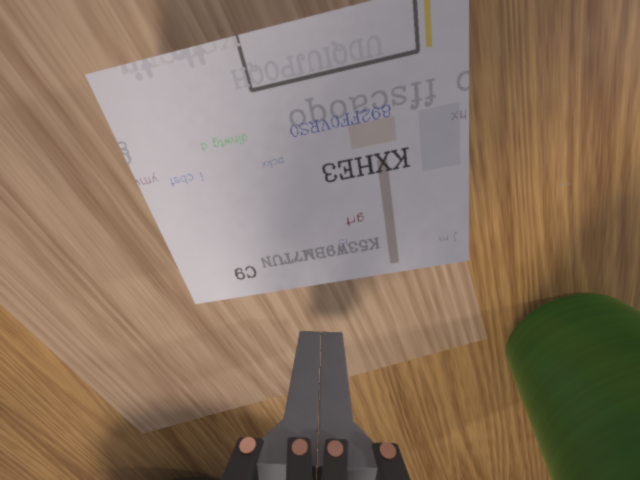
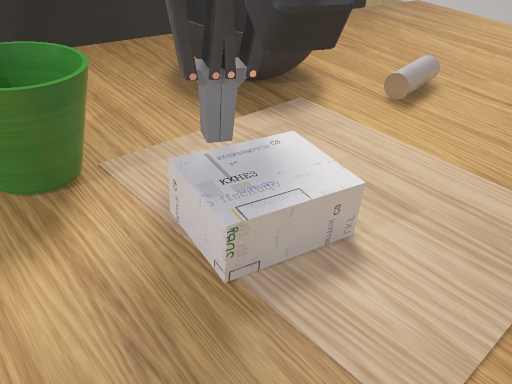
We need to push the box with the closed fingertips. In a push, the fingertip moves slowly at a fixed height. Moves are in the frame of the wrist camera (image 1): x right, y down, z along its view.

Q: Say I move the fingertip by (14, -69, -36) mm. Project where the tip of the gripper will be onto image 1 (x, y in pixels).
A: (363, 178)

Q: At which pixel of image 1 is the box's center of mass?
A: (304, 161)

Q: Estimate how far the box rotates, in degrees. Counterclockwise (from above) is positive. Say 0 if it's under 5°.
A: 20
